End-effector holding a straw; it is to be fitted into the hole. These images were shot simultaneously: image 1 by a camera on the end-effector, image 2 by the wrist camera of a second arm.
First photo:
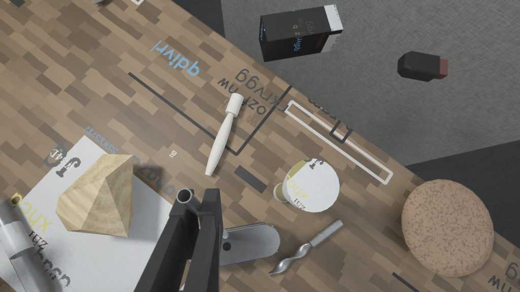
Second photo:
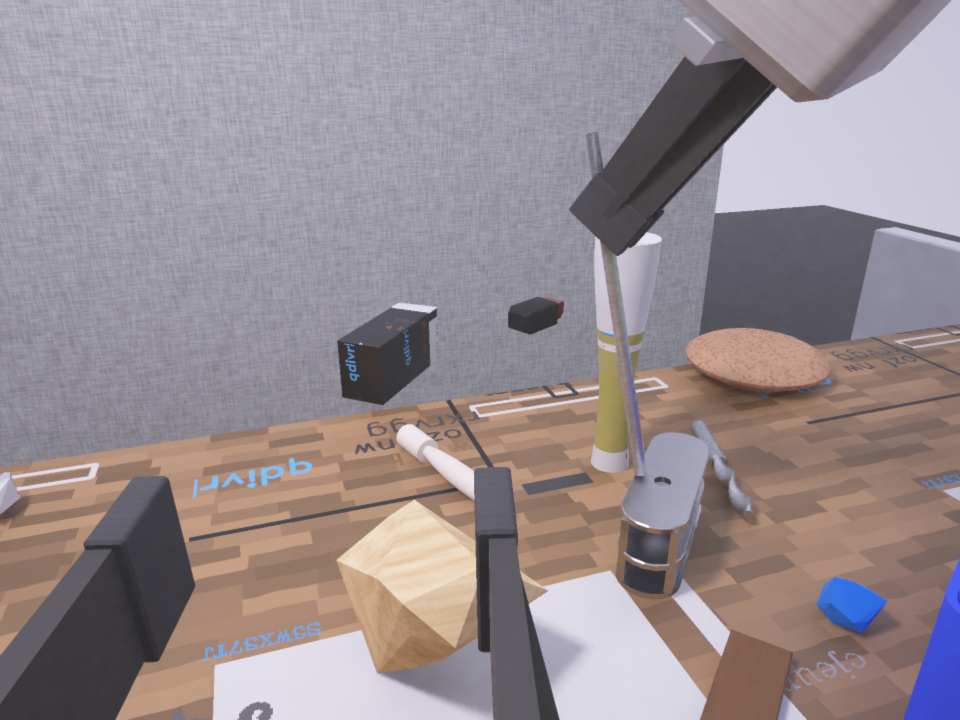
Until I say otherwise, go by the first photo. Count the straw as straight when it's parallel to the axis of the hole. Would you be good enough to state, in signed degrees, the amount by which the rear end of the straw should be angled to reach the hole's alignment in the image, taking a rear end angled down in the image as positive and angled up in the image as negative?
+12°
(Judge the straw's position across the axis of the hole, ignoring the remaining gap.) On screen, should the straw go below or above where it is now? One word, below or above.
below
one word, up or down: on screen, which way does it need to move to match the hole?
down
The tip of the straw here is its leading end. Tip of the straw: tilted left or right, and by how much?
Right by 2°
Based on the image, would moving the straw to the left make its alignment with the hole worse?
Yes
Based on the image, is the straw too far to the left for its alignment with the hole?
Yes
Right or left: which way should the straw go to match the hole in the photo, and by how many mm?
Right, 1.2 mm
